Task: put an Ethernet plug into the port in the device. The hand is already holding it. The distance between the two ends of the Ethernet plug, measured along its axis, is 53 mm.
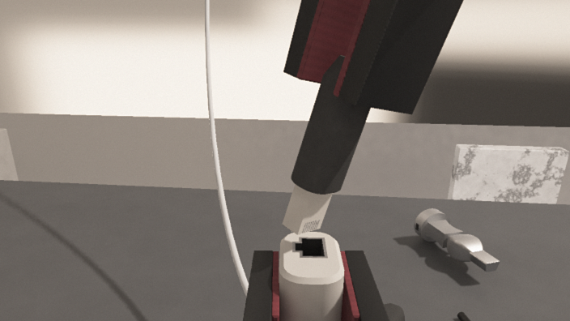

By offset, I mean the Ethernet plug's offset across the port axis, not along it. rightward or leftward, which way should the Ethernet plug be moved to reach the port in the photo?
rightward
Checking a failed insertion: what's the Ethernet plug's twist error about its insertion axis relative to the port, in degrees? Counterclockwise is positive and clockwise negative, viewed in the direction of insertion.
-41.6°
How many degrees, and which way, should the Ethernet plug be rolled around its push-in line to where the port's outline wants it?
41.6° counterclockwise.
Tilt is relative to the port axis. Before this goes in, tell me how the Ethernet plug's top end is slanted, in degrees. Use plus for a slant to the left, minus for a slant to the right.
-15.8°
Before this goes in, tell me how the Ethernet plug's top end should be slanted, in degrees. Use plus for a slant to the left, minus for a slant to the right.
+15.8°
